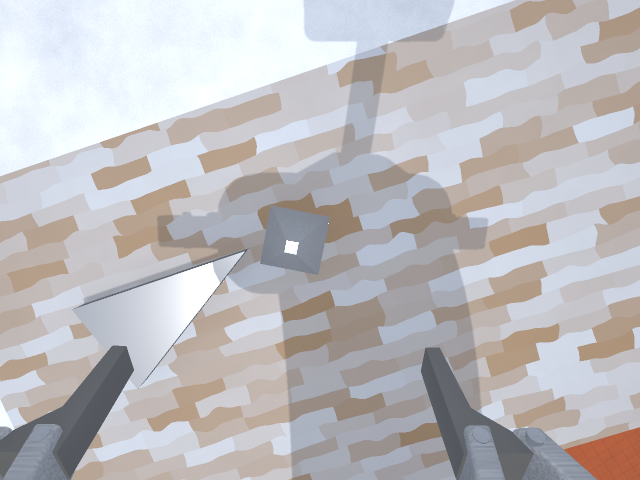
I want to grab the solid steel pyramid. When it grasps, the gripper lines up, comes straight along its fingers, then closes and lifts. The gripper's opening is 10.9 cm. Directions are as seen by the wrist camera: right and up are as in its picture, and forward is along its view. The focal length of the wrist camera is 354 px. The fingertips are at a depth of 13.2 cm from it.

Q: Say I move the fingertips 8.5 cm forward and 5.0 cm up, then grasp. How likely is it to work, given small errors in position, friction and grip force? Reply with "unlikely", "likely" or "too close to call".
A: too close to call

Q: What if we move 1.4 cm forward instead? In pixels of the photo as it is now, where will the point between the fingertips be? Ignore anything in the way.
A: (281, 347)

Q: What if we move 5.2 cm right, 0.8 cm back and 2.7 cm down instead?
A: (423, 445)
